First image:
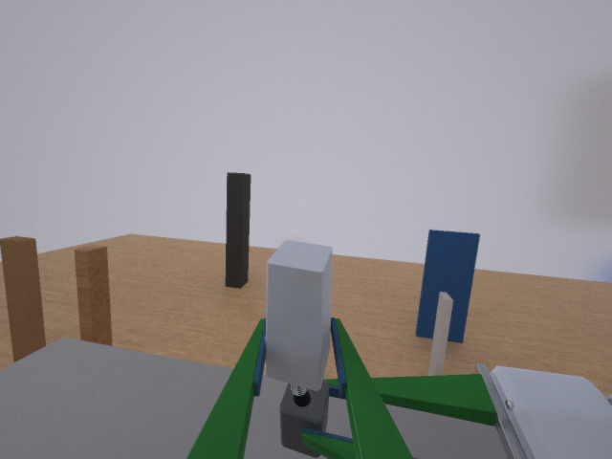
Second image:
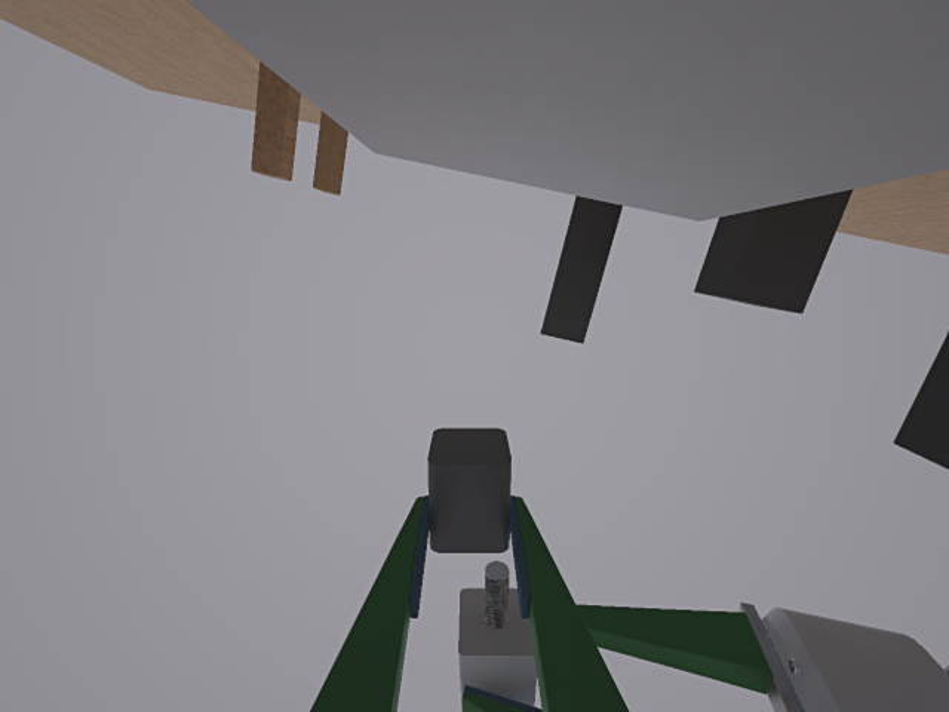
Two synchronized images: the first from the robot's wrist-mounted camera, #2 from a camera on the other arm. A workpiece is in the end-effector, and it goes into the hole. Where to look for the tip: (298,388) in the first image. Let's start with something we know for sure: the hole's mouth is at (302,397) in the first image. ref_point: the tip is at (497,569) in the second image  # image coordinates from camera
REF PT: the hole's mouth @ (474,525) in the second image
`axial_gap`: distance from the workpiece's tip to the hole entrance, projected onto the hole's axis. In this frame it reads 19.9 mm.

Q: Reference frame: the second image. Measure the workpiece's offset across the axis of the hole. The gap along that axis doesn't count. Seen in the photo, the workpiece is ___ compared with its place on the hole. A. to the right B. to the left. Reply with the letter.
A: A
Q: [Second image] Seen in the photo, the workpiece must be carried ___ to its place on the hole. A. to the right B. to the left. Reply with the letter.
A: B
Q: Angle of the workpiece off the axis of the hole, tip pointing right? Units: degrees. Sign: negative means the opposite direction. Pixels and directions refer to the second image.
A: 0
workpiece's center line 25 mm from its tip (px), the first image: (299,357)
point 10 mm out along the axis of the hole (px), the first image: (302,386)
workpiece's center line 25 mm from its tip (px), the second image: (496,622)
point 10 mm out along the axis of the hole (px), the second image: (474,547)
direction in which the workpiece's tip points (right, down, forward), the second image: [0.00, -0.98, -0.20]
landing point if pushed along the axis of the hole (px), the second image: (497,525)
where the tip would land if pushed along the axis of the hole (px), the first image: (298,411)
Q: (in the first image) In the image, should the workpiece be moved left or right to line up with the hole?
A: Right
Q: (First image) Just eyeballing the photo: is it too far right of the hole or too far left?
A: It's too far left.
